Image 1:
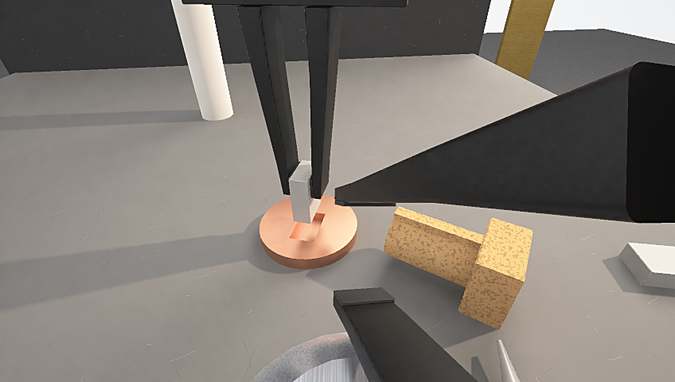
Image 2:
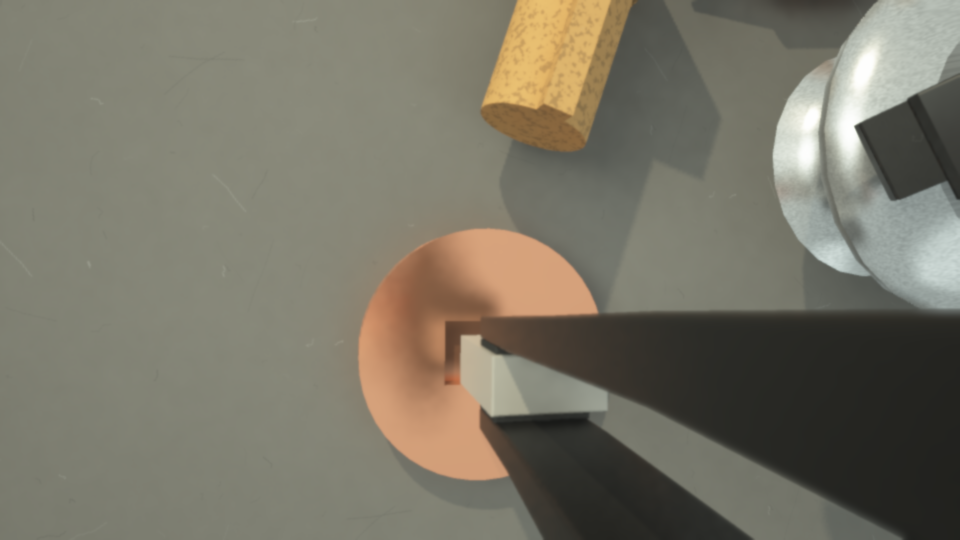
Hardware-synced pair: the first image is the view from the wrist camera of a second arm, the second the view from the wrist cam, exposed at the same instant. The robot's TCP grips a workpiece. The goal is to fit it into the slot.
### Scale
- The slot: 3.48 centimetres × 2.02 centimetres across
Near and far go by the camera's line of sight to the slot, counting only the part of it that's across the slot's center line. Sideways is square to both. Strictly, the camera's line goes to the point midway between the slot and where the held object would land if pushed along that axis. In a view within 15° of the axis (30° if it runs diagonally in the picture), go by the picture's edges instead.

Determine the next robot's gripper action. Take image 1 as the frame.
It's lined up and straight, so guide it straight in.
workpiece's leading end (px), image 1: [307, 211]
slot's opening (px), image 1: [308, 225]
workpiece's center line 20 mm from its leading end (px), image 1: [306, 191]
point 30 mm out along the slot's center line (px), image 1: [305, 196]
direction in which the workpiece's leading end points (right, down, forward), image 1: [0.01, 0.81, 0.58]
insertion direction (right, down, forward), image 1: [0.01, 0.81, 0.58]
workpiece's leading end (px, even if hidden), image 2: [507, 357]
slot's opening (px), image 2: [498, 352]
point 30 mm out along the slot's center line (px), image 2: [526, 368]
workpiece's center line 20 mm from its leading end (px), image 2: [527, 369]
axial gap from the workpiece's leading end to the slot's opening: 14.3 mm
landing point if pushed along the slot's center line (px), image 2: [495, 350]
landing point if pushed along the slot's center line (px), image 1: [308, 224]
